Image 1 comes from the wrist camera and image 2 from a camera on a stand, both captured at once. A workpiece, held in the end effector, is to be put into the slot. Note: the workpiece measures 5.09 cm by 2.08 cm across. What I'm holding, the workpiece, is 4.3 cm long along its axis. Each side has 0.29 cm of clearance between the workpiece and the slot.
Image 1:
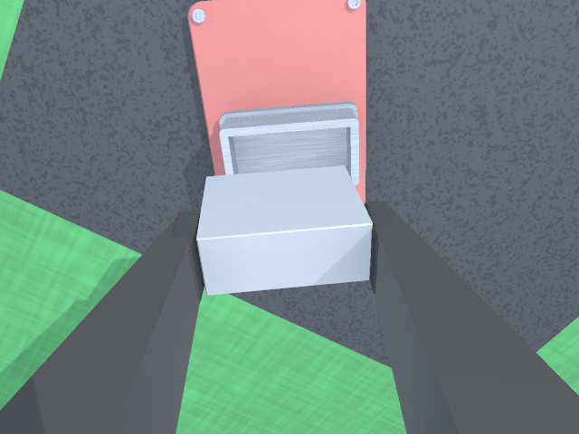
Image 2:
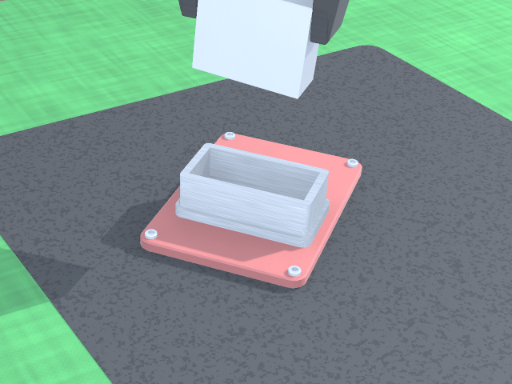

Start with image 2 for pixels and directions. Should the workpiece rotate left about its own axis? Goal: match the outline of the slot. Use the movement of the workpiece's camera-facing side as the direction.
no

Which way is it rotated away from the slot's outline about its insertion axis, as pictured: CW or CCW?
CW

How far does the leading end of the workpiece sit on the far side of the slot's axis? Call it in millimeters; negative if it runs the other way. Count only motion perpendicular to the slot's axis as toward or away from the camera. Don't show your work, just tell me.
+6.4

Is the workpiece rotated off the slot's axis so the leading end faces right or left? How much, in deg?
4 deg left

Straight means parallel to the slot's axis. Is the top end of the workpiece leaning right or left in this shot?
Right.

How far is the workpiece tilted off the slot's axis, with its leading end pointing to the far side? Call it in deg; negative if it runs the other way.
+2

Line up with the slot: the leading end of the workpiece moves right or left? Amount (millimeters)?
3.7 mm right

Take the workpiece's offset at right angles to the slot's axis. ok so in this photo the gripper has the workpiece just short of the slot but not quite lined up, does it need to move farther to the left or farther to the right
farther to the right
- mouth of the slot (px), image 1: (291, 158)
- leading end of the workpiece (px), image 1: (277, 195)
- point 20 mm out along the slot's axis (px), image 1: (291, 175)
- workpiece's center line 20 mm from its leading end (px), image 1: (281, 222)
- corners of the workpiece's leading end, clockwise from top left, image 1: (206, 176), (344, 164), (343, 213), (213, 225)
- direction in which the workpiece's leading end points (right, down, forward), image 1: [-0.09, -0.50, 0.86]
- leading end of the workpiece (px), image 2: (252, 74)
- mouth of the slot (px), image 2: (255, 172)
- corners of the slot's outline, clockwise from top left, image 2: (210, 147), (320, 172), (303, 200), (189, 173)
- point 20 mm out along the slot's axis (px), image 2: (257, 136)
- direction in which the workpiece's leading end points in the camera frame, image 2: [-0.12, 0.81, 0.57]
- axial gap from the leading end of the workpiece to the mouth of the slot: 48.2 mm
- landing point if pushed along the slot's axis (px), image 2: (247, 165)
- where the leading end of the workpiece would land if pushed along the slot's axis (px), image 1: (278, 149)
